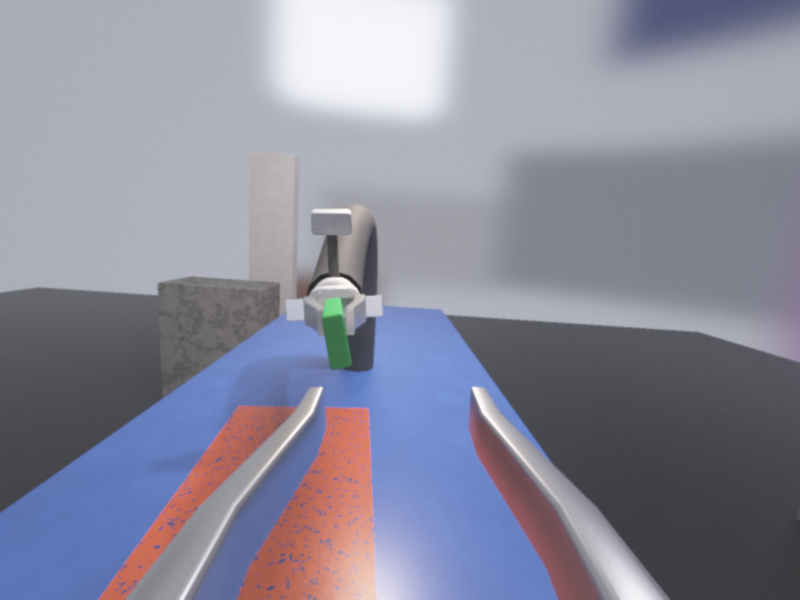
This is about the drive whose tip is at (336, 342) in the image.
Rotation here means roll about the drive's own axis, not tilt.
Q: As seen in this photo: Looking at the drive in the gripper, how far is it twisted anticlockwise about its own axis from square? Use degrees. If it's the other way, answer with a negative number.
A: 7

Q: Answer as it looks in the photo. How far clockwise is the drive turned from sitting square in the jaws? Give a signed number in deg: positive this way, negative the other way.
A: -7

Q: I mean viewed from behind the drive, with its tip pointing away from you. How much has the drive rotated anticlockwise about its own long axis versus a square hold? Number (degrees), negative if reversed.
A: -7
